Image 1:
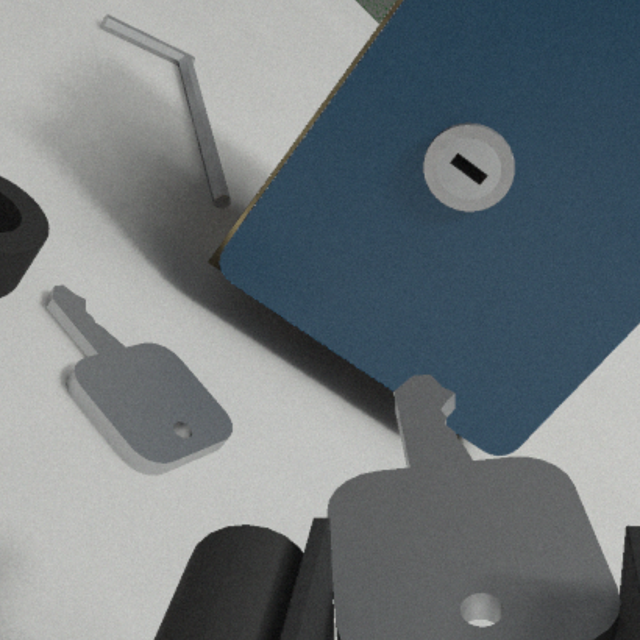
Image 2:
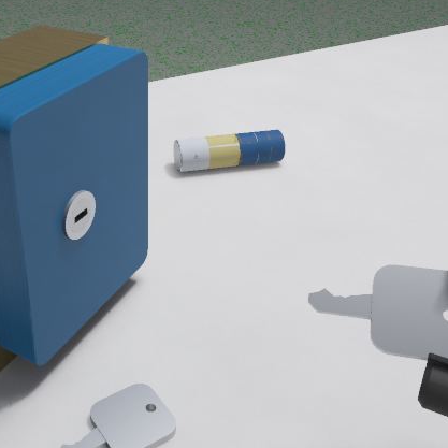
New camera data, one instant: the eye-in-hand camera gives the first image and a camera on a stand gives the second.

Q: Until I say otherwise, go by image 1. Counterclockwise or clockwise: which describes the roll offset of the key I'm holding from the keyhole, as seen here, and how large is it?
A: Counterclockwise, 36.5°.
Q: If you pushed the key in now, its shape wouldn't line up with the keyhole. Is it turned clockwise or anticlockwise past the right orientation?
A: It's turned anticlockwise past it.
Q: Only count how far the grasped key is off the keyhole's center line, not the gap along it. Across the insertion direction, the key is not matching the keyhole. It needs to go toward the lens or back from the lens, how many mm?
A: Back from the lens, 1.4 mm.
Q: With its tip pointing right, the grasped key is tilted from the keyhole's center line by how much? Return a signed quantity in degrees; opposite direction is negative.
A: -13.8
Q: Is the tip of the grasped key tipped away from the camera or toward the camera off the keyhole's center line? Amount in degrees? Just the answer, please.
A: toward, 1.2°
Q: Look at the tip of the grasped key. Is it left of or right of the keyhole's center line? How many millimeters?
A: left, 1.7 mm
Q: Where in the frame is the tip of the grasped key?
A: (421, 383)
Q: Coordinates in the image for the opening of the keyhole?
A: (469, 169)
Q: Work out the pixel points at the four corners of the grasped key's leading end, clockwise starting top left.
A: (412, 375), (430, 374), (430, 390), (412, 391)
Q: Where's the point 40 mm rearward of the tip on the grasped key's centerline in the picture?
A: (481, 624)
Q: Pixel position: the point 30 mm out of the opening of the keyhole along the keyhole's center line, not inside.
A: (460, 222)
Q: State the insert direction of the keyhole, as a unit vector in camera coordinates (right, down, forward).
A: [0.04, -0.41, 0.91]
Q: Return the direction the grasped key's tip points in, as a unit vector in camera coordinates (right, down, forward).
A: [-0.19, -0.46, 0.87]
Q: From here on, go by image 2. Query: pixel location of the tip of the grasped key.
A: (308, 298)
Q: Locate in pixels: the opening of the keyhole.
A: (81, 215)
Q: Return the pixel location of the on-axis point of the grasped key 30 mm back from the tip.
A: (413, 311)
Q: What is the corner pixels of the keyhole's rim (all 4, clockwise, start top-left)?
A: (74, 217), (87, 207), (87, 213), (74, 224)
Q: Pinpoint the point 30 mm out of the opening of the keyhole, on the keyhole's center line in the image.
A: (149, 239)
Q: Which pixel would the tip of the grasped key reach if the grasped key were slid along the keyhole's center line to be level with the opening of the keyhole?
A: (77, 217)
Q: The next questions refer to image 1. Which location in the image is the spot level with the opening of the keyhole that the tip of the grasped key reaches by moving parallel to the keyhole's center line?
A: (461, 161)
